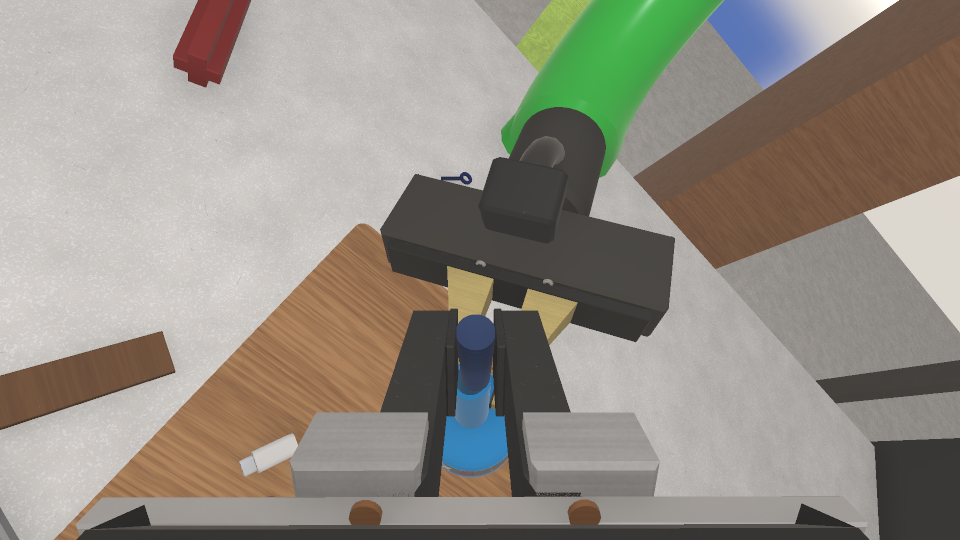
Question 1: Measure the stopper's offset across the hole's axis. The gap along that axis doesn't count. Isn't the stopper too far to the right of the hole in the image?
Yes
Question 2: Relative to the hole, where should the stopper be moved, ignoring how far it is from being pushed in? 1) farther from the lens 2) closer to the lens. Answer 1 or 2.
1
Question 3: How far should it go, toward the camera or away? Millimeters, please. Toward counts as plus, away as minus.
-1.0 mm
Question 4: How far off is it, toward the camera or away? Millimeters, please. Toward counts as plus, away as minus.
+1.0 mm
